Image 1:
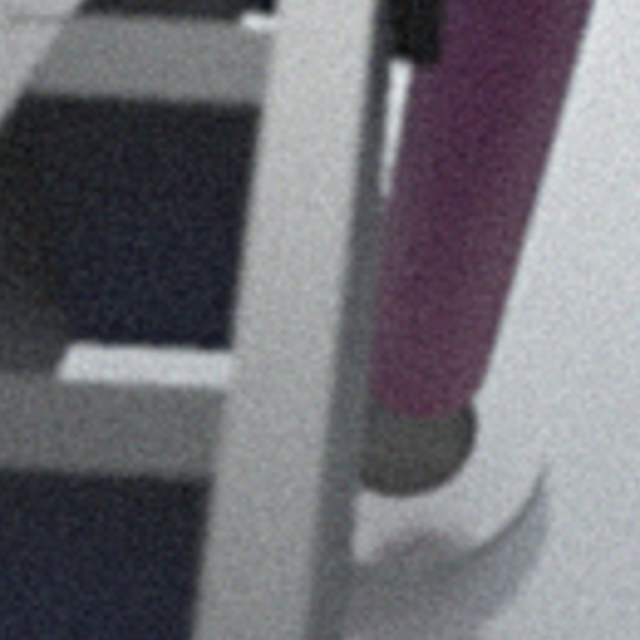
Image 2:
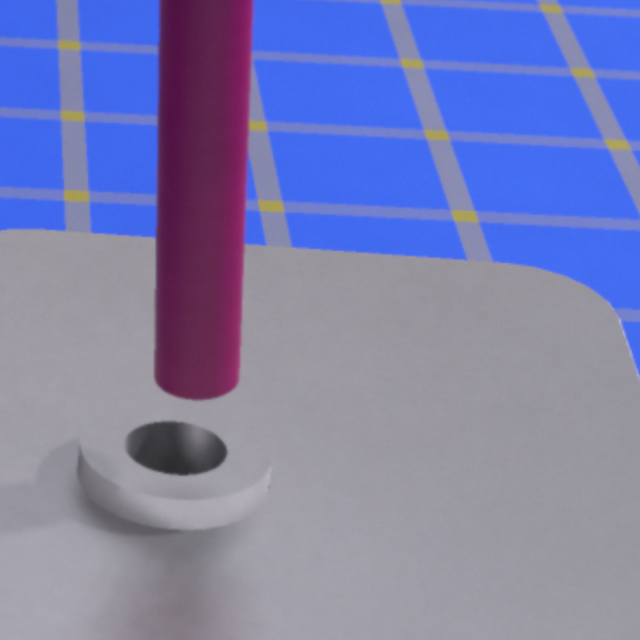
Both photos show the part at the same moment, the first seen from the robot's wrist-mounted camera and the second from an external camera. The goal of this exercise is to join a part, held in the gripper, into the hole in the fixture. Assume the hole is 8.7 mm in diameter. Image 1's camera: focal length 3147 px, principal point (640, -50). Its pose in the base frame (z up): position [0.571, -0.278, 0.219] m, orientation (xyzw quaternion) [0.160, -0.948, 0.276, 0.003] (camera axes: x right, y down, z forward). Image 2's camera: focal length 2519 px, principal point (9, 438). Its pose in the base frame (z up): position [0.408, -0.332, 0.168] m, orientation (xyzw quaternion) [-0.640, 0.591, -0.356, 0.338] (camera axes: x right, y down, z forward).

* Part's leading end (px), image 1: (425, 355)
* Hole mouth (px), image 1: (400, 424)
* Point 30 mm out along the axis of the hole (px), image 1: (418, 171)
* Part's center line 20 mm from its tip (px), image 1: (456, 218)
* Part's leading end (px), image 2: (196, 376)
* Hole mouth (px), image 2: (175, 447)
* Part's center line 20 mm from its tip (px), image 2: (202, 162)
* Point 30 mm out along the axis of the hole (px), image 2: (210, 120)
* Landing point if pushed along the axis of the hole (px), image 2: (188, 453)
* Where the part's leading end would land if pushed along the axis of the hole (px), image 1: (420, 412)

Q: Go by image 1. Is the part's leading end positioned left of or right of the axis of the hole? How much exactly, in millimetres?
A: 1.0 mm right

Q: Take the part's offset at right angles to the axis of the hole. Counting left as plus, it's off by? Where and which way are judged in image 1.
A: -1.0 mm

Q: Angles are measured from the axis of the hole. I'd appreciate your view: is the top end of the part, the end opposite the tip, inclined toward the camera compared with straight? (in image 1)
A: Yes

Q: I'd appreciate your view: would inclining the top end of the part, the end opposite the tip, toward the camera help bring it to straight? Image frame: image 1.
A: No

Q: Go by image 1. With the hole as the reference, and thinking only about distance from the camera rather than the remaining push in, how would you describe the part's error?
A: Further from the camera than the target

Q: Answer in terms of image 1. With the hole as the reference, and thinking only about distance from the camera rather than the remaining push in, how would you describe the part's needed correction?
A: Closer to the camera

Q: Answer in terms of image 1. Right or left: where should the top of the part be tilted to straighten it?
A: left

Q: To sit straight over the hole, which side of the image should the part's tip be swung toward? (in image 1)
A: Right
